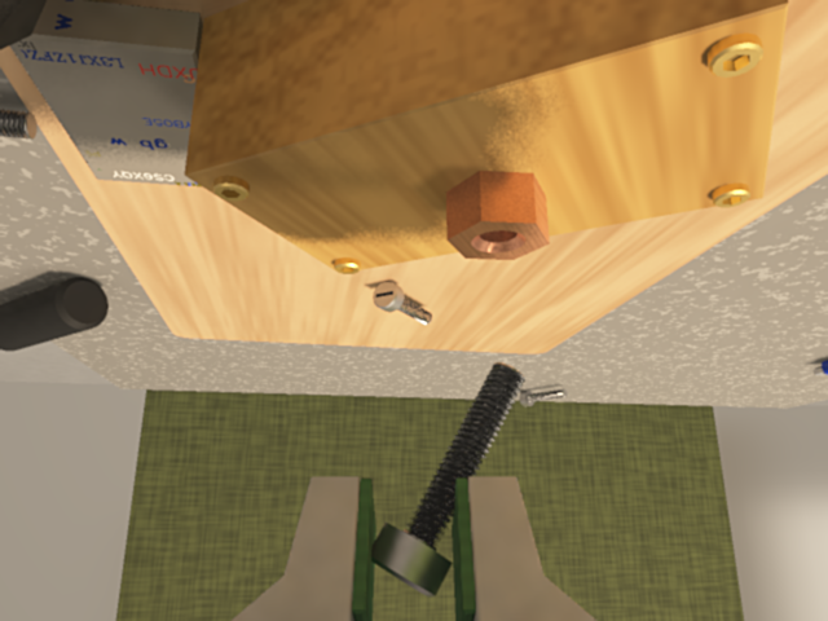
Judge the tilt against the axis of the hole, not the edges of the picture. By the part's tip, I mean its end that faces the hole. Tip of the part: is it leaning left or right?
Right.
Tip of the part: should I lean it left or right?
Left.
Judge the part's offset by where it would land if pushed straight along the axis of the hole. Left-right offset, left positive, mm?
-0.9 mm
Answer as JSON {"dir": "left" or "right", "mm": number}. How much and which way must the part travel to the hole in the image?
{"dir": "left", "mm": 0.9}
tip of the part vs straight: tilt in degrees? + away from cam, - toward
+8.8°
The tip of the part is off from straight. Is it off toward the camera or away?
away
